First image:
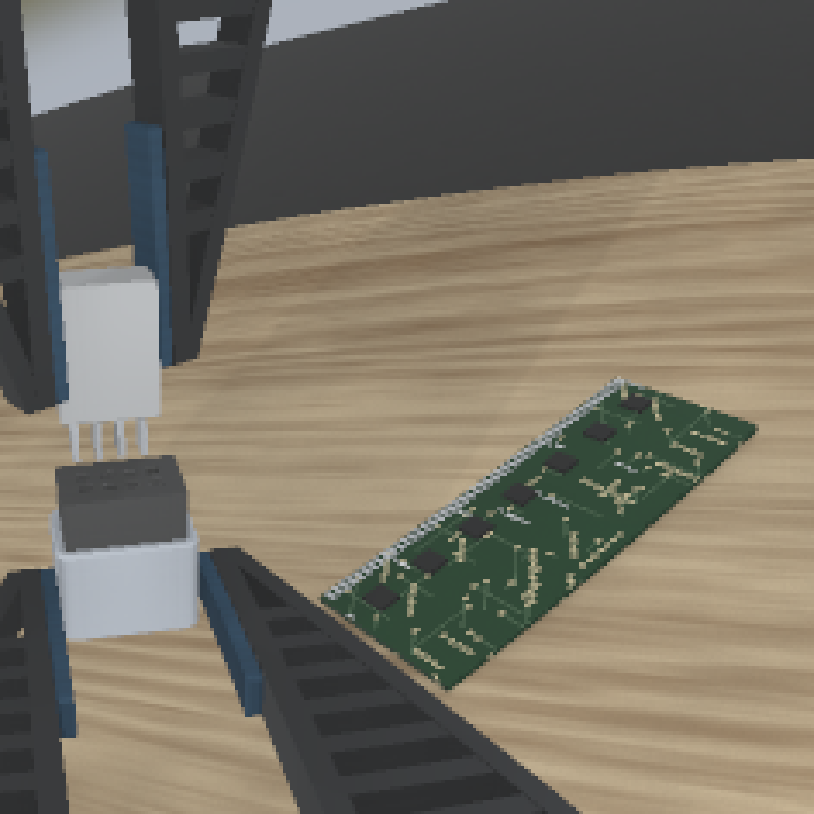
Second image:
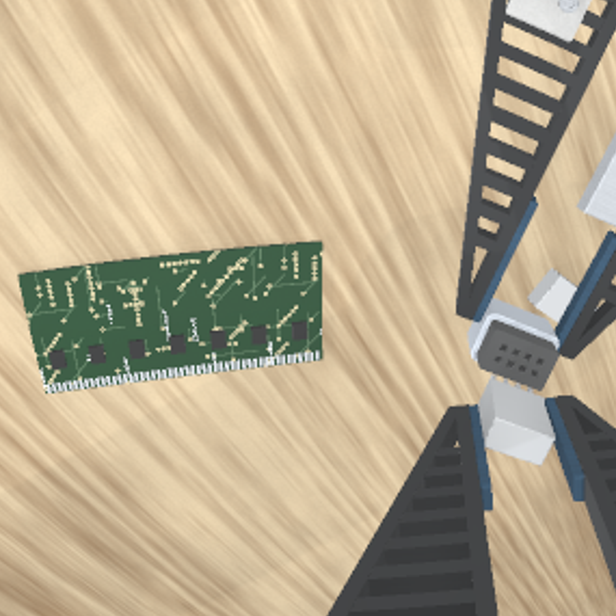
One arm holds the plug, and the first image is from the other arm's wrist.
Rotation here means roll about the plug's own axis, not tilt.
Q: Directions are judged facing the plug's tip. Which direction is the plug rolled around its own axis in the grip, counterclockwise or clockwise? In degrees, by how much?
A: Counterclockwise, 26°

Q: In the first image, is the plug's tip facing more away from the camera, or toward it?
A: Away
